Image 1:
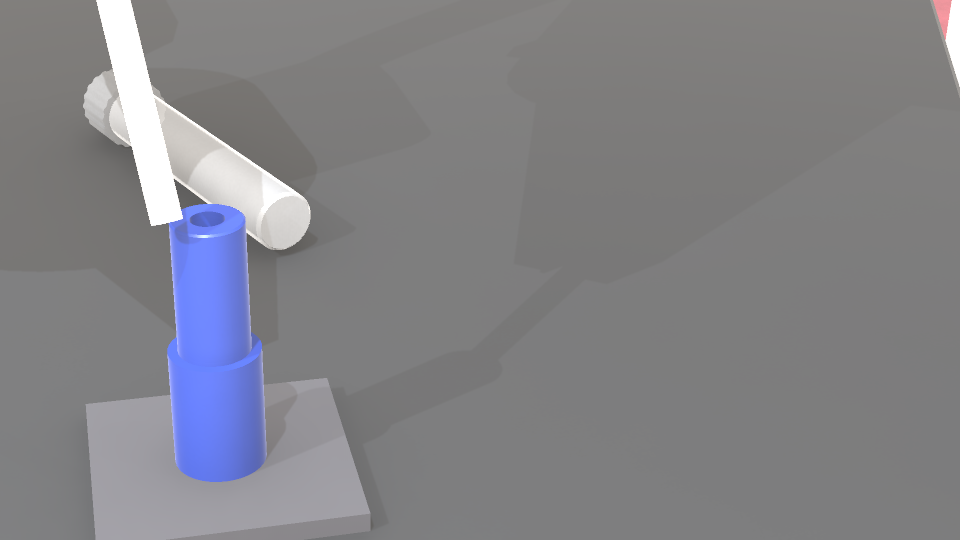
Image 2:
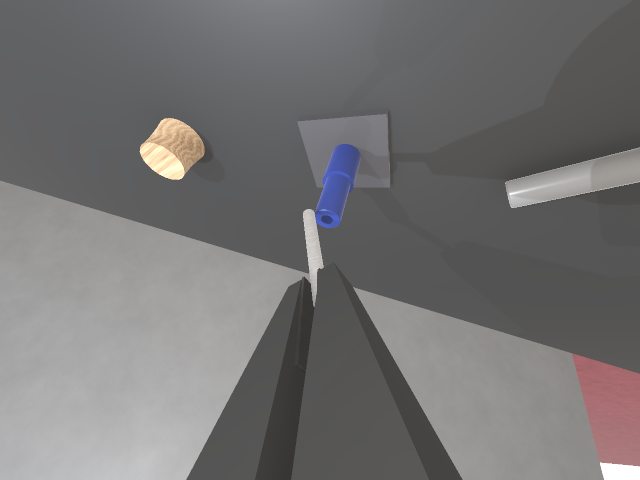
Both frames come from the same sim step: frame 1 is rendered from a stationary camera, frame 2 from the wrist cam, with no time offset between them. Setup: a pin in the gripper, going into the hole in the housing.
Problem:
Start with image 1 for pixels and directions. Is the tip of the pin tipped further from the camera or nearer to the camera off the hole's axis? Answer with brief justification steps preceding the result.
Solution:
If it were straight, the pin would be seen about 64° from end-on
It's seen about 87° from end-on
Its back end leans 87 - 64 = 23° further from the camera, so its tip points nearer to the camera
Final answer: nearer
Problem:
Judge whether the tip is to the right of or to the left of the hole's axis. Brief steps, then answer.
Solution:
Tip at [167, 222], hole at [207, 219]
Gap along the axis ≈ 3.5 mm
Pushed straight in, it lands at [168, 239]
Its miss has a component of 40.1 px to the left
Scale that way ≈ 5.47 px/mm
Offset = 40.1 / 5.47 = 7.3 mm
Final answer: left
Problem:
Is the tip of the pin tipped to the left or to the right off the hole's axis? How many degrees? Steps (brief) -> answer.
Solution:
Tip at [167, 222]
30 mm back along its center line: [127, 60]
If it were straight, that would be at [156, 67]
The difference has a component of 28.9 px to the left
At about 5.75 px/mm, that's 28.9 / 5.75 = 5.0 mm
Its back end leans asin(5.0 / 30) = 10° that way, so its tip points to the right
Final answer: 10° right
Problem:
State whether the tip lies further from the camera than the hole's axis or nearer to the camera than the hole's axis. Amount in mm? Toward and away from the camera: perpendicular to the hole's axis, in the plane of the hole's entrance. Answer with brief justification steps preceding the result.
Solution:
Image 1: tip at [167, 222], hole at [207, 219]
Image 2: tip at [308, 213], hole at [326, 219]
Let g be the gap along the axis, d the offset away from image 1's camera, and s the offset to the right in image 1
s ≈ -7.3 mm
In image 1 it looks -0.2 mm out along the axis: 0.9 g + 0.43 d + 0.01 s = -0.2
In image 2 it looks -9.6 mm across the axis (right is positive): 0.94 d + 0.34 s = -9.6
Solving: g = 3.5 mm, d = -7.6 mm
Final answer: 7.6 mm nearer
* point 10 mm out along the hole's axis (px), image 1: [204, 170]
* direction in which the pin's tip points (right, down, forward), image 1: [0.21, 0.97, 0.11]
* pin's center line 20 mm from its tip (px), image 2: [312, 239]
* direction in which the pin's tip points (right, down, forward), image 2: [-0.11, -0.65, 0.75]
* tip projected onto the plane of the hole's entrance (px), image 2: [310, 208]
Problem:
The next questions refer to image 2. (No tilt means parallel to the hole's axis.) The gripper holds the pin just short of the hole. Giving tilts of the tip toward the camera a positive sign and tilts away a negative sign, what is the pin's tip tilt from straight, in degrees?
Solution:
-18°
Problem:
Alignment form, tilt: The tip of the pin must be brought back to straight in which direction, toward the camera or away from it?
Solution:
The tip must be brought back 18° toward the camera.
